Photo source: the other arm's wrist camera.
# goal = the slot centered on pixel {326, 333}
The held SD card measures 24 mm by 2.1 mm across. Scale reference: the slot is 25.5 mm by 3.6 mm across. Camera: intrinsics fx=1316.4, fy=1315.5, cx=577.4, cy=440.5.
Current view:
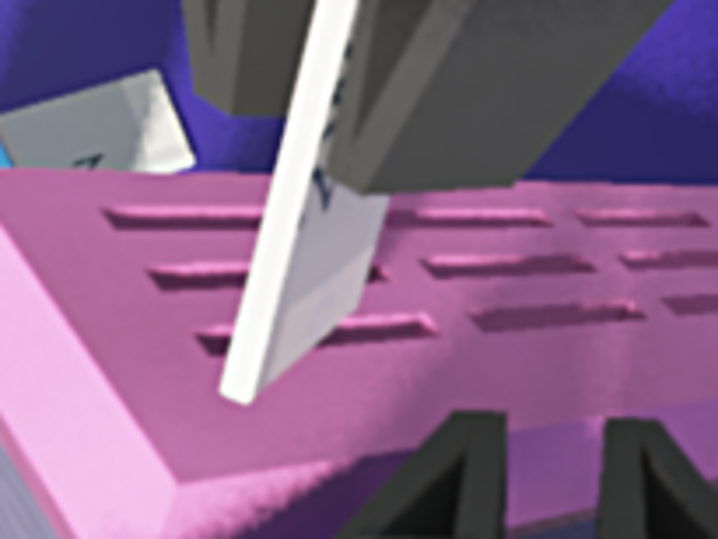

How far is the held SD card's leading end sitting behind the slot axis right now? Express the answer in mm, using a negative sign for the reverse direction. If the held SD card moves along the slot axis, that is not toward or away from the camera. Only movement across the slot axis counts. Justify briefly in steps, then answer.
Leading end at x=295, y=347, slot at x=326, y=333
Gap along the axis ≈ 2.2 mm
Pushed straight in, it lands at x=287, y=367
Its miss has a component of 45.9 px toward the viewer
Scale that way ≈ 6.31 px/mm
Offset = 45.9 / 6.31 = 7.3 mm
=> -7.3
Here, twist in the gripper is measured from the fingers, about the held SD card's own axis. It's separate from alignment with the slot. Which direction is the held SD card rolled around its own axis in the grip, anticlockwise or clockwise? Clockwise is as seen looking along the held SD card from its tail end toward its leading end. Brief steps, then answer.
Across its leading end, its midline runs from x=284, y=342 to x=307, y=351
Square in the fingers, that would run from x=287, y=341 to x=304, y=353
So it's rolled about 25° anticlockwise
=> Anticlockwise
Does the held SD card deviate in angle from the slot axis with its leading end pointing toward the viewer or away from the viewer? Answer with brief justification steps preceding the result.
If it were straight, the held SD card would be seen about 57° from end-on
It's seen about 65° from end-on
Its tail end leans 65 - 57 = 8° away from the viewer, so its leading end points toward the viewer
=> Toward
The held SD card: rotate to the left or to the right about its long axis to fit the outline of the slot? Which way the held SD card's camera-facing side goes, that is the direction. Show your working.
Across its leading end, its midline runs from x=284, y=342 to x=307, y=351
Matched to the slot, that would run from x=288, y=341 to x=302, y=353
So it's rolled about 34° to the right
=> Left
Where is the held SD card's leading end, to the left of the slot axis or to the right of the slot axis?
Left
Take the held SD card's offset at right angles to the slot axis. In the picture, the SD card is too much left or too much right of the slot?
Too much left
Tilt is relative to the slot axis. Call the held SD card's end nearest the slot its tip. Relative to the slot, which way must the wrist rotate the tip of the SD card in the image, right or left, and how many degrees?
Left, 6 degrees
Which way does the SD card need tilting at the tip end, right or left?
Left
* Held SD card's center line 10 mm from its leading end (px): x=325, y=238
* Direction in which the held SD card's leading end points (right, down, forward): [-0.33, 0.84, 0.43]
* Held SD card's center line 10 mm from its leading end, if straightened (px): x=335, y=249
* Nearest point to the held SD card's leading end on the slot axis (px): x=334, y=314
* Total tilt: 10°
